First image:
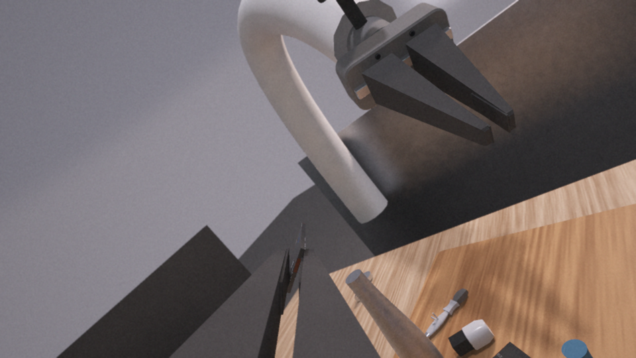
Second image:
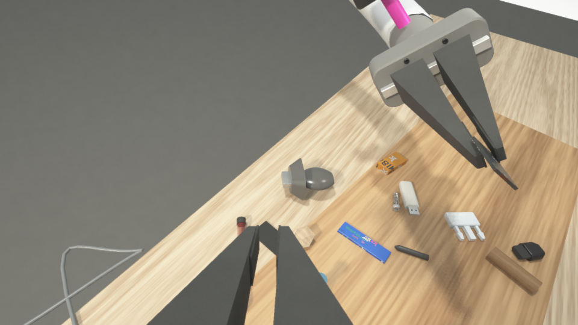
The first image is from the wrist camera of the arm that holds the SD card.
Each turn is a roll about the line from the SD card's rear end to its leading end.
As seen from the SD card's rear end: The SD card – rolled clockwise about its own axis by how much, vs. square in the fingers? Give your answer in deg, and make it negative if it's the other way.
18
